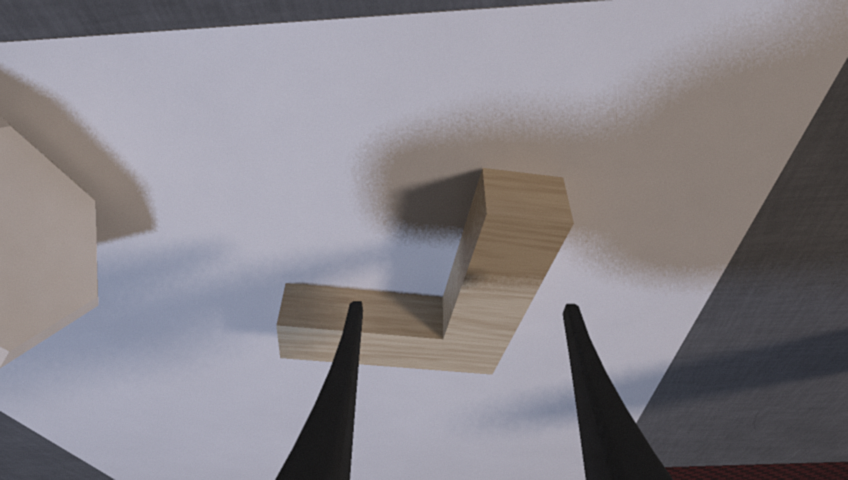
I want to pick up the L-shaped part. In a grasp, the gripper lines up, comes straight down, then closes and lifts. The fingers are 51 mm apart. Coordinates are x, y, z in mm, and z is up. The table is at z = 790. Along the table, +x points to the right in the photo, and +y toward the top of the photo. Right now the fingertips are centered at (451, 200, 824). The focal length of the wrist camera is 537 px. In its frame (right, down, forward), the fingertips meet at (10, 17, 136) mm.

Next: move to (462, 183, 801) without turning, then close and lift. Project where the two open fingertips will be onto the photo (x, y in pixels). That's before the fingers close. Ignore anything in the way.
(411, 275) and (579, 277)

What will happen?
It's held firmly, and lifts cleanly.

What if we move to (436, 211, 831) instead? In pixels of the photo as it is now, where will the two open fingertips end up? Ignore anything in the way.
(293, 304) and (516, 307)

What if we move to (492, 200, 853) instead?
(540, 424) and (776, 426)

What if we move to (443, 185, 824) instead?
(339, 334) and (525, 337)

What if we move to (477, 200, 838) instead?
(470, 360) and (687, 362)

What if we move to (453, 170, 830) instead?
(378, 384) and (555, 386)
